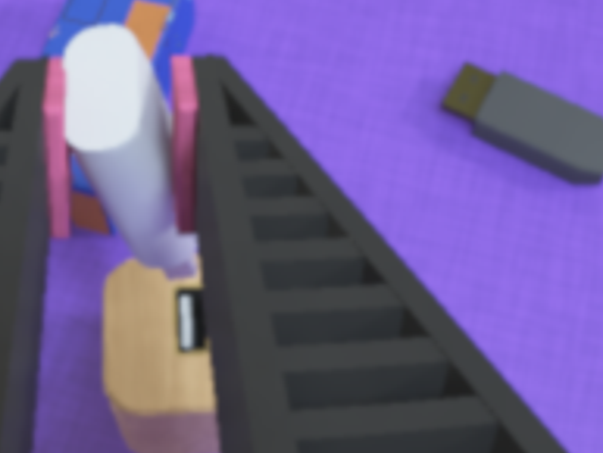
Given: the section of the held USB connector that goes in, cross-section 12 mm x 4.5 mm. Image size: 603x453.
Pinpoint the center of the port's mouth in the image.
(190, 319)
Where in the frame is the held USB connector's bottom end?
(180, 244)
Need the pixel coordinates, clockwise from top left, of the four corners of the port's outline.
(175, 288), (203, 286), (206, 351), (177, 353)
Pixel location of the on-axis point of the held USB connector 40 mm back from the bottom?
(112, 110)
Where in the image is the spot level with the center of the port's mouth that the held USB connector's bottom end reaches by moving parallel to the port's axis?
(189, 318)
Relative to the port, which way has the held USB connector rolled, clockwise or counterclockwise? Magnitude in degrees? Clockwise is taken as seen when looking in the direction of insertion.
0°
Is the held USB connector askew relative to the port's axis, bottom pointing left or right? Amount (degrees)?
Right, 9°
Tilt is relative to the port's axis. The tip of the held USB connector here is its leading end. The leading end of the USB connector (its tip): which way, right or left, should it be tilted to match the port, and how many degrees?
Left, 9°
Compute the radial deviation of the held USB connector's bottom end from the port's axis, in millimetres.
0 mm
